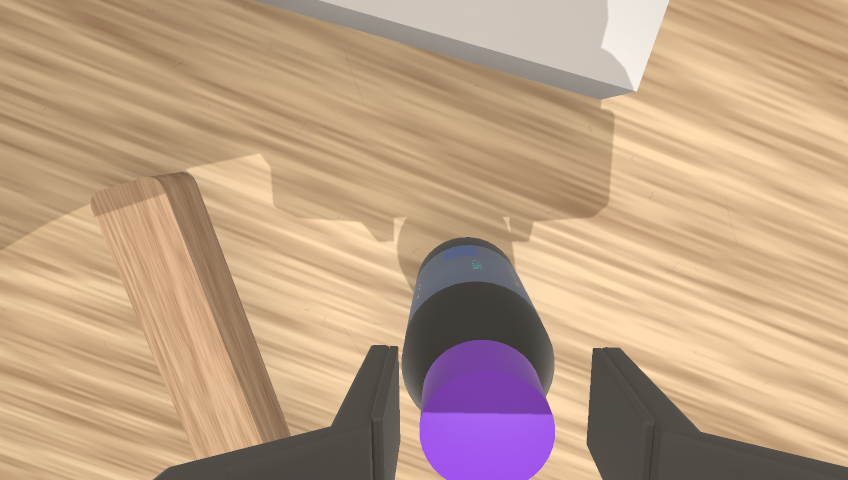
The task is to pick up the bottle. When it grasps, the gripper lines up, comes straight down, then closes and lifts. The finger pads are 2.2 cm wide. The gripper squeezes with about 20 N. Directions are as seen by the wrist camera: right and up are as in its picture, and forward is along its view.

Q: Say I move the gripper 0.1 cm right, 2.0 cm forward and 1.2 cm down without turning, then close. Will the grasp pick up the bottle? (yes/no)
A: yes
